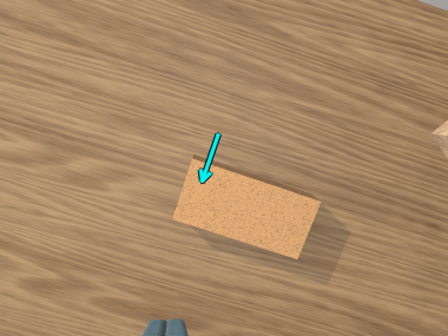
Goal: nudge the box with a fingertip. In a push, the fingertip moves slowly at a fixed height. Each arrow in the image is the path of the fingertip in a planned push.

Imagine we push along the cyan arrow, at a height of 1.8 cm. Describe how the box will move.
It slides, and turns counterclockwise by about 20° (seen from above).
